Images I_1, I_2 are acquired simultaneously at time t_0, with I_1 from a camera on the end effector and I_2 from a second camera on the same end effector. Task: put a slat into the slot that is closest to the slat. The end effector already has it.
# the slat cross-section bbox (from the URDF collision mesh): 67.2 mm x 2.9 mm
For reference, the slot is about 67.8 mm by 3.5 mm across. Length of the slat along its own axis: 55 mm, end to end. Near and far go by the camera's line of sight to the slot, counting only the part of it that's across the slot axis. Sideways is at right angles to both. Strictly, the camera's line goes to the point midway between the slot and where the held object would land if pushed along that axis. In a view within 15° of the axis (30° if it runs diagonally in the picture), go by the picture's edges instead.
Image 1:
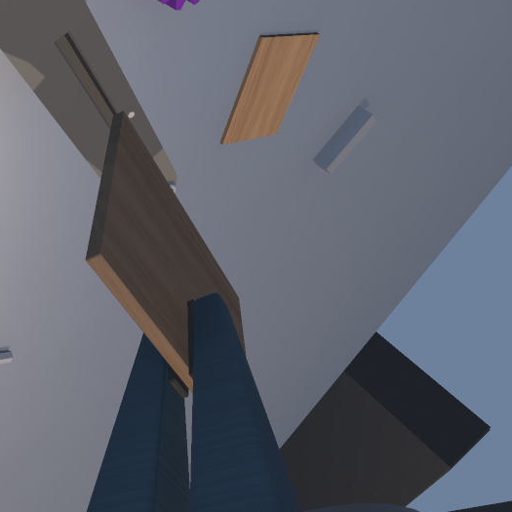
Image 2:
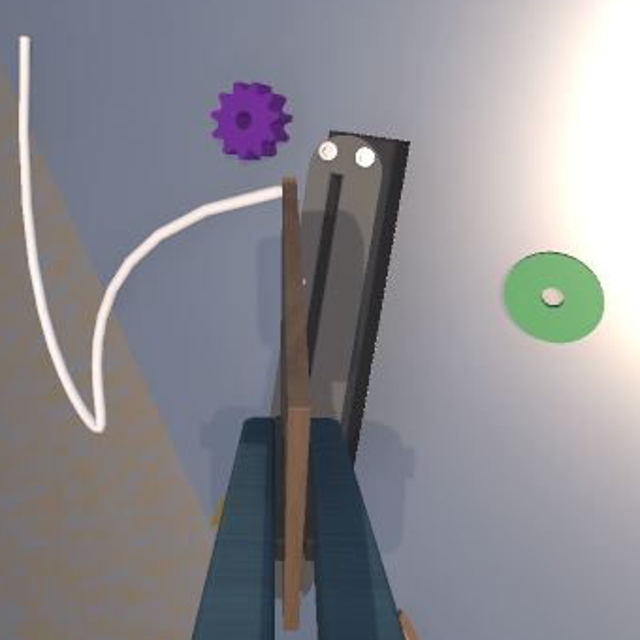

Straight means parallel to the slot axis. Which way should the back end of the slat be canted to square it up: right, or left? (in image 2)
It should be canted left.

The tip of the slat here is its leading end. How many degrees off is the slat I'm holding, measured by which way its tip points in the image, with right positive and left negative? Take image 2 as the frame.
-15.2°

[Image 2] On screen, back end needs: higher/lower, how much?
Higher, 29.1°

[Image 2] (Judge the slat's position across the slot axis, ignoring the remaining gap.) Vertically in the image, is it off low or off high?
High

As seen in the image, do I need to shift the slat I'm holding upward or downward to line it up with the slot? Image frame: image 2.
downward

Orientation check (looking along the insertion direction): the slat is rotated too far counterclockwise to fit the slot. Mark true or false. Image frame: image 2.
True
